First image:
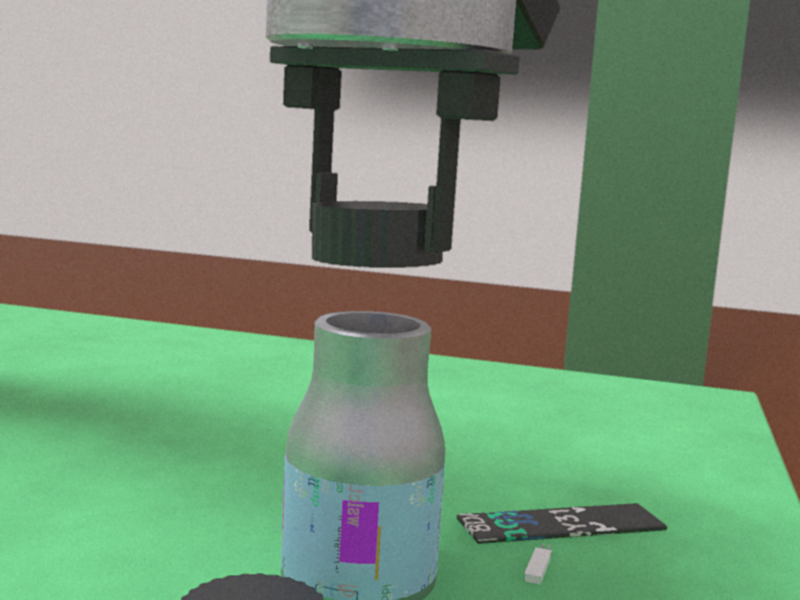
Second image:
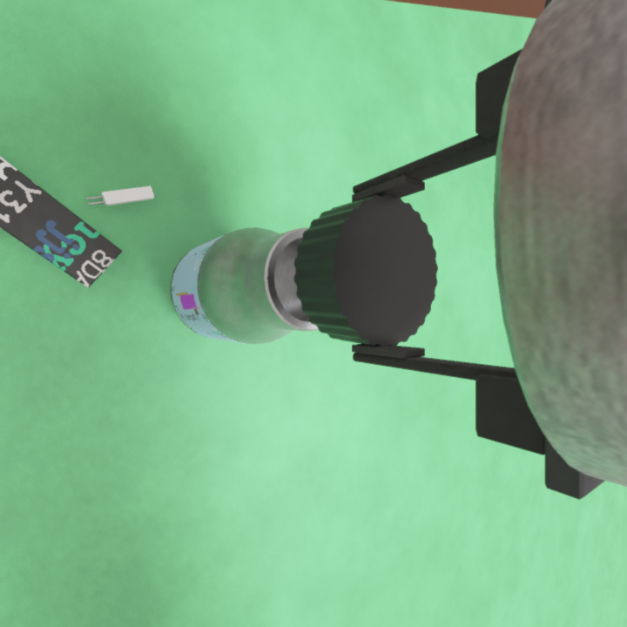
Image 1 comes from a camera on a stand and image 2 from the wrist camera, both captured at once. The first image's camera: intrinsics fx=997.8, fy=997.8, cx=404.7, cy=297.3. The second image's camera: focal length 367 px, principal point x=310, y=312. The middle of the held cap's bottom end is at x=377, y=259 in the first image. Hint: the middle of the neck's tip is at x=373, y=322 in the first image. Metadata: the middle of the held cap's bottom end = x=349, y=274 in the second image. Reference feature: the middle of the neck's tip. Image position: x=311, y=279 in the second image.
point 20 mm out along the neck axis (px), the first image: x=376, y=265
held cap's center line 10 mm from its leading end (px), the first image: x=377, y=230
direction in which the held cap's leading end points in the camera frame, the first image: [-0.03, 0.99, 0.16]
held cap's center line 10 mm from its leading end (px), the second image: x=370, y=273
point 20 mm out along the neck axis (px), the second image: x=345, y=275
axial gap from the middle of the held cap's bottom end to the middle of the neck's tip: 22.2 mm
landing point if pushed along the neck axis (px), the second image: x=311, y=279
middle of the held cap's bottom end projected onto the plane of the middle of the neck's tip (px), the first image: x=373, y=322
